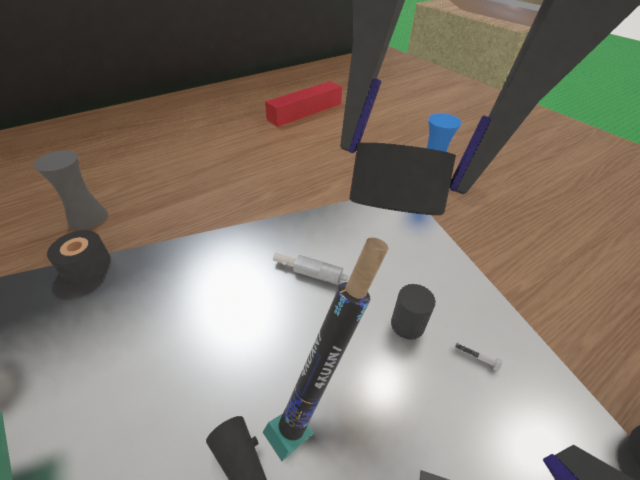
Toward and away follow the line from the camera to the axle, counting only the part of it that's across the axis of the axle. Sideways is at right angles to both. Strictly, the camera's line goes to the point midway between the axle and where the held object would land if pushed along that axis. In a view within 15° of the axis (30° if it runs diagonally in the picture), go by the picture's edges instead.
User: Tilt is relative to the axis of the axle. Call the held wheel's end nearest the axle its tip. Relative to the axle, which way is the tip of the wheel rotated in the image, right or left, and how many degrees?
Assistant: Right, 15 degrees

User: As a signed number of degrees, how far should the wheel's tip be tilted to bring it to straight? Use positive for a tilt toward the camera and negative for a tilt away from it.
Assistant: -15°

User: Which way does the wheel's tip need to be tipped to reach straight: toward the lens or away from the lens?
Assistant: Away from the lens, by 15°.

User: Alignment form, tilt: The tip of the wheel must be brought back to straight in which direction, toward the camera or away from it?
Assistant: The tip must be brought back 15° away from the camera.

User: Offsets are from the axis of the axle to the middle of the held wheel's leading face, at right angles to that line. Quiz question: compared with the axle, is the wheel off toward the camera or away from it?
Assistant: Away from it
